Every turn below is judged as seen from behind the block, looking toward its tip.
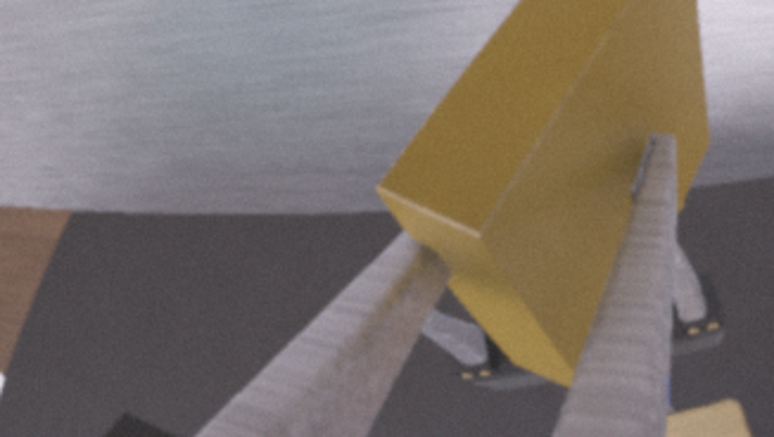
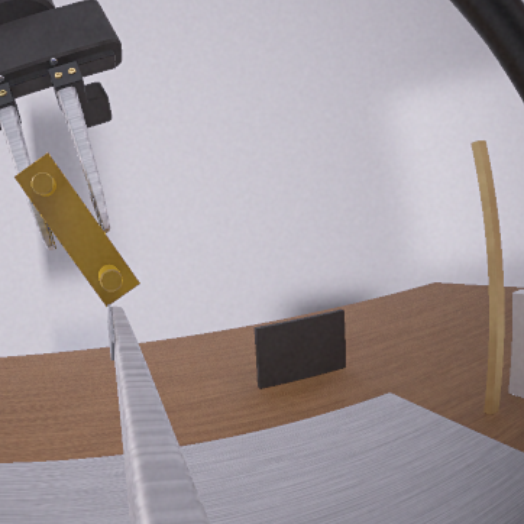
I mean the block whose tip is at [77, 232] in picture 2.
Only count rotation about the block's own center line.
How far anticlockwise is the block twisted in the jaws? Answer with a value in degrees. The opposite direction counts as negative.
-18
